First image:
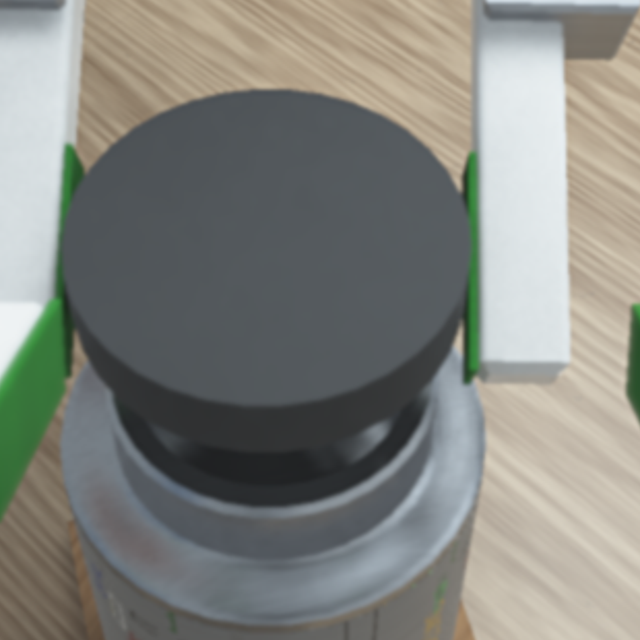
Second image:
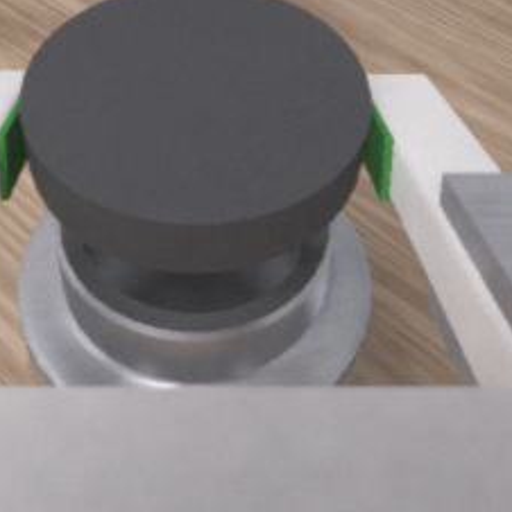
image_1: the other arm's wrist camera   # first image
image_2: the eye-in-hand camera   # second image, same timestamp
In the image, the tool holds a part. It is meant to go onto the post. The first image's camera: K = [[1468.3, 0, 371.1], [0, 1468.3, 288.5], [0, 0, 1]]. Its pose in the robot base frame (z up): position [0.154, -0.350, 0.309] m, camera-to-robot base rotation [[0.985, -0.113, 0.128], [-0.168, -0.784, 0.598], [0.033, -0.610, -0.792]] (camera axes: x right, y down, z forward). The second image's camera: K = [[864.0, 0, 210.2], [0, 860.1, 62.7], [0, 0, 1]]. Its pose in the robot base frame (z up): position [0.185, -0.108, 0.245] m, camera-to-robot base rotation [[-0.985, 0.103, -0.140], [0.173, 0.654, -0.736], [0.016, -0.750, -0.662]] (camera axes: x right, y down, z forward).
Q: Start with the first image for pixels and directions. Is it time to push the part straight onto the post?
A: Yes. It's lined up and straight, so guide it straight on.
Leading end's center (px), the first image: (269, 284)
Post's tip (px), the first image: (272, 366)
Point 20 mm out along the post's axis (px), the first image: (270, 292)
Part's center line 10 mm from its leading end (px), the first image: (268, 243)
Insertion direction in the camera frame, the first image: [-0.03, 0.61, 0.79]
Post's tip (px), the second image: (195, 212)
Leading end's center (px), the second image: (195, 135)
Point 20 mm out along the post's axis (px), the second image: (195, 143)
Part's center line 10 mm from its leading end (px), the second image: (196, 95)
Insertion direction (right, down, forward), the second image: [-0.02, 0.75, 0.66]
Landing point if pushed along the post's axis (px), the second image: (195, 212)
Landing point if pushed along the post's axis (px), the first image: (272, 366)
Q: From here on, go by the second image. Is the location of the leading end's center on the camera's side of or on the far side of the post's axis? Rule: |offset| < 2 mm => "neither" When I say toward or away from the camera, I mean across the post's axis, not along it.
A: neither
